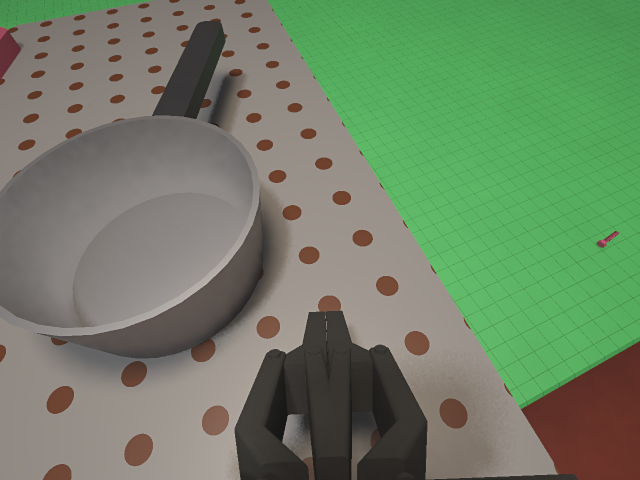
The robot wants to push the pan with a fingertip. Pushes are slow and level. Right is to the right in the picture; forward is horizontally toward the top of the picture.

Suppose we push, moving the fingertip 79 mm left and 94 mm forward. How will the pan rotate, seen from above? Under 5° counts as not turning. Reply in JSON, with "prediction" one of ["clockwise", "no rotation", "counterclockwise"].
{"prediction": "counterclockwise"}
